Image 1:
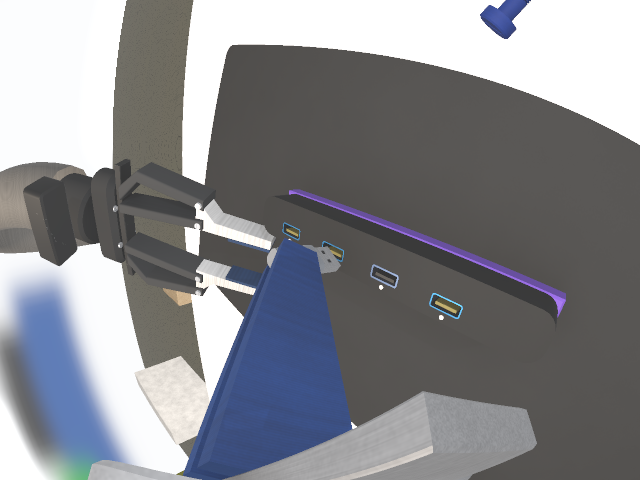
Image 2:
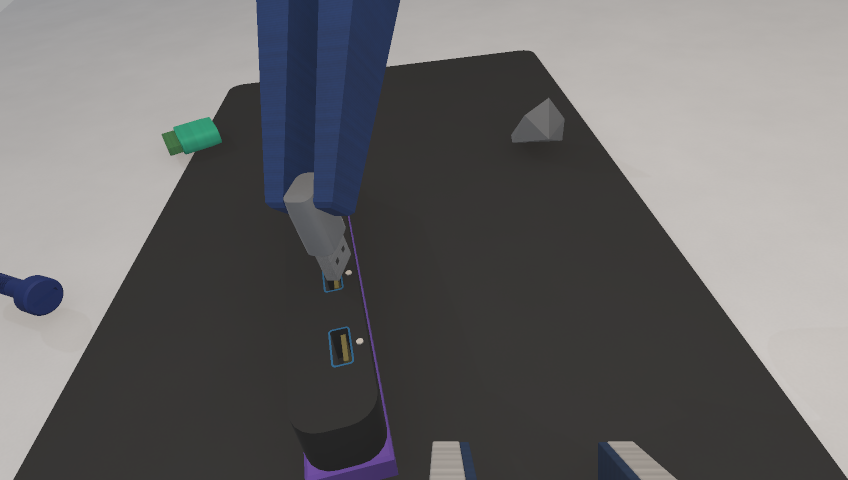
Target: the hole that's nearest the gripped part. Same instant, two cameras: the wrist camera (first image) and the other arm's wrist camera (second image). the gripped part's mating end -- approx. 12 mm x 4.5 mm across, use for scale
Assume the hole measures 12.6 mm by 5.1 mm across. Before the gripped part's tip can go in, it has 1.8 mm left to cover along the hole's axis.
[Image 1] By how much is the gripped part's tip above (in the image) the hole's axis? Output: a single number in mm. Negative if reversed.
-3.4

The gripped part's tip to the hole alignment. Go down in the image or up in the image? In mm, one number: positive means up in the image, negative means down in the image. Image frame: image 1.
3.4
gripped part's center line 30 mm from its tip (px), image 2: [307, 195]
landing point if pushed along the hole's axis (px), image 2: [340, 271]
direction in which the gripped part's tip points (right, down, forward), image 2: [0.20, 0.72, 0.67]

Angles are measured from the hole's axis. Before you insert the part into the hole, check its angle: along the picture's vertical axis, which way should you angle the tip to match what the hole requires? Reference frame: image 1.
Up

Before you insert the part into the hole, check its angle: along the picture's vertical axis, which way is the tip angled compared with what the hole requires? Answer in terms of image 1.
Down
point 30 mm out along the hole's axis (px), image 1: [284, 265]
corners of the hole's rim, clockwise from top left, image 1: [323, 241], [343, 251], [341, 261], [322, 251]
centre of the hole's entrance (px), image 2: [332, 276]
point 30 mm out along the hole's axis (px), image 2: [310, 199]
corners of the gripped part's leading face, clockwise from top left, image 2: [339, 253], [351, 253], [339, 281], [326, 280]

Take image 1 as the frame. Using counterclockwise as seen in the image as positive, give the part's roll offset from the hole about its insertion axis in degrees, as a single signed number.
-26
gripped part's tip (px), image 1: [332, 258]
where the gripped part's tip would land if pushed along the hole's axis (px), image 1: [334, 258]
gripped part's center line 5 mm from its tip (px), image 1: [324, 259]
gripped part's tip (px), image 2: [339, 267]
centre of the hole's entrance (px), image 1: [332, 251]
